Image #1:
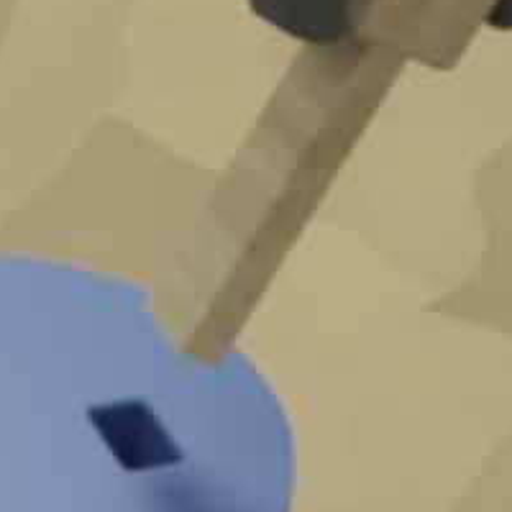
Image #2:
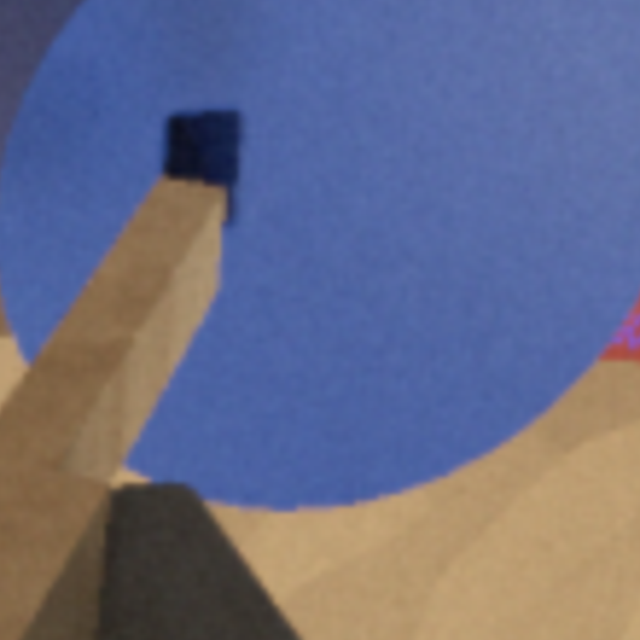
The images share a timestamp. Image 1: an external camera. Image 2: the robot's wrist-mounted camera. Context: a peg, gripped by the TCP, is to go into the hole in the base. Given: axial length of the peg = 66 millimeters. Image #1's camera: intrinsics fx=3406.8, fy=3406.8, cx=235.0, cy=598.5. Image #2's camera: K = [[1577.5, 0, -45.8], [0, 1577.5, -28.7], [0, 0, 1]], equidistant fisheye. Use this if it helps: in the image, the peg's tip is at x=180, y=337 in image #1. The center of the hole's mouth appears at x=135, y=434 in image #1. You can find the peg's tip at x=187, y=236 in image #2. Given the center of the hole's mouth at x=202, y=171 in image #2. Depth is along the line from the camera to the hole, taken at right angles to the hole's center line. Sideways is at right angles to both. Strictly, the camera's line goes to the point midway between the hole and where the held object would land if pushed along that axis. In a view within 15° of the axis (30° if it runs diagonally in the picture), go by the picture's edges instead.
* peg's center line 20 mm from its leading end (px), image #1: x=261, y=203
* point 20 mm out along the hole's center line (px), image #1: x=151, y=306
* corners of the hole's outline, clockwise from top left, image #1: x=87, y=409, x=142, y=399, x=183, y=459, x=127, y=470
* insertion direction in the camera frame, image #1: [-0.12, 0.75, 0.65]
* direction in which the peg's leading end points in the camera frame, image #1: [-0.50, 0.79, 0.35]
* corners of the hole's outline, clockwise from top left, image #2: x=167, y=115, x=243, y=112, x=235, y=225, x=161, y=229
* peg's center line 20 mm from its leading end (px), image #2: x=119, y=348
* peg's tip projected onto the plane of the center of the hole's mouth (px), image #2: x=158, y=172
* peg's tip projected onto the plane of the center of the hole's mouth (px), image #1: x=168, y=428
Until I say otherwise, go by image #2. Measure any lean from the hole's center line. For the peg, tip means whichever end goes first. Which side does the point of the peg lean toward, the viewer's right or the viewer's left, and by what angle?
The viewer's right, 26°
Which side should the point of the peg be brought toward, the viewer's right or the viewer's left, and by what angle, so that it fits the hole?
The viewer's left, 26°
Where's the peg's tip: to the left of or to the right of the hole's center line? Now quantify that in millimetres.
4.1 mm left
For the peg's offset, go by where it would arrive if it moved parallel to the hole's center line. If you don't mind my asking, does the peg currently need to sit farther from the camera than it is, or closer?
farther
